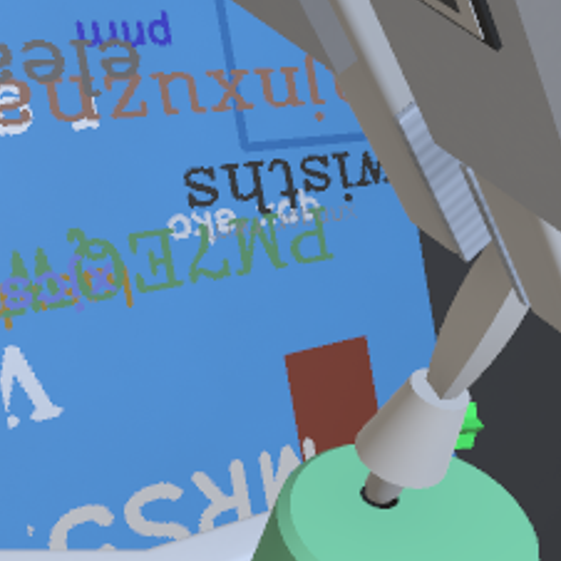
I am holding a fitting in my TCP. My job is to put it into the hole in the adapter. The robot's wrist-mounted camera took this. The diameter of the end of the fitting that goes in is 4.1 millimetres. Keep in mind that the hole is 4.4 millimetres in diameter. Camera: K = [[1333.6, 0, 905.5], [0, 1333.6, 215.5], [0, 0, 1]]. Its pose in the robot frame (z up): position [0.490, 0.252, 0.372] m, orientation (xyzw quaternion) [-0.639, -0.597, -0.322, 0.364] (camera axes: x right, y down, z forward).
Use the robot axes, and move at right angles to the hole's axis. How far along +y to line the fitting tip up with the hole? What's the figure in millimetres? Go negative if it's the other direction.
0.9

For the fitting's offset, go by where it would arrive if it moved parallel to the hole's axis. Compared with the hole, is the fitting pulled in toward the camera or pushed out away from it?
Pulled in

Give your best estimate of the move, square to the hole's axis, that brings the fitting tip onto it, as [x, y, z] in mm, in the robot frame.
[-0.4, 0.9, -0.4]

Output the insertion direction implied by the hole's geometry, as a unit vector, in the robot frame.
[0.78, 0.00, -0.62]

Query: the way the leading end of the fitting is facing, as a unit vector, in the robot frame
[0.73, -0.06, -0.68]

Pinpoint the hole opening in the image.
(379, 496)

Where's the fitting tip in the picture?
(378, 495)

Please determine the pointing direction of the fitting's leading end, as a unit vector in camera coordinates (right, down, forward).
[-0.54, 0.79, 0.29]

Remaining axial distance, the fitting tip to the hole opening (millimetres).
0.9 mm

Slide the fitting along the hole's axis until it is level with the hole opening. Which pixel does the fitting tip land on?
(375, 500)
